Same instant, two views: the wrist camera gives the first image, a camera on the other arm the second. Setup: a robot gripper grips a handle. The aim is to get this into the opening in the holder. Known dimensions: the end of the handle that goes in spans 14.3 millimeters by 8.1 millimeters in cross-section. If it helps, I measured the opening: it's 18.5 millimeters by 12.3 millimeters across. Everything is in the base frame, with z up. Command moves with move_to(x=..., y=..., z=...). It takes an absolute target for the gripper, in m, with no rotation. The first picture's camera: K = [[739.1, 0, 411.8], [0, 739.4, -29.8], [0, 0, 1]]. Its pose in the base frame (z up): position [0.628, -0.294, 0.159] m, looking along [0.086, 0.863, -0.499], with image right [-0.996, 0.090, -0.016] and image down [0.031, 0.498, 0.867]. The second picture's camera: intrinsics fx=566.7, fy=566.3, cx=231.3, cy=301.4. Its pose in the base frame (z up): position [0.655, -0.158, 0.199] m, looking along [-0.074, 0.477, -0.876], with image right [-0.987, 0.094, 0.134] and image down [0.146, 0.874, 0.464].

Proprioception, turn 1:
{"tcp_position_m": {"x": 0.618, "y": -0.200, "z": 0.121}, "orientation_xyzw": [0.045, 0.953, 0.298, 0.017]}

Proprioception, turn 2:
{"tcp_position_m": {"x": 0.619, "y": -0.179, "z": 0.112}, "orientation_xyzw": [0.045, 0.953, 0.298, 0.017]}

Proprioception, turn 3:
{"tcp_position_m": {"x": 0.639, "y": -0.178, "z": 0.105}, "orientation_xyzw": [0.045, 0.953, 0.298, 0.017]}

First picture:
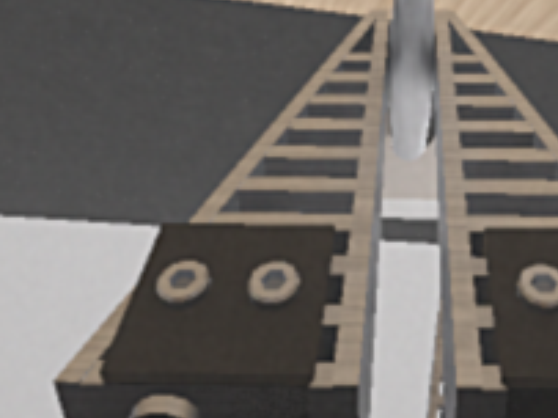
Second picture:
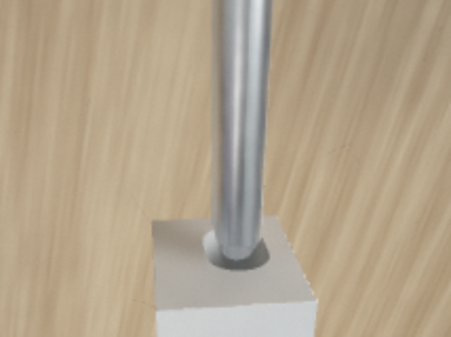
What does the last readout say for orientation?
[0.045, 0.953, 0.298, 0.017]

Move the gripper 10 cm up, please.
move_to(x=0.639, y=-0.178, z=0.205)
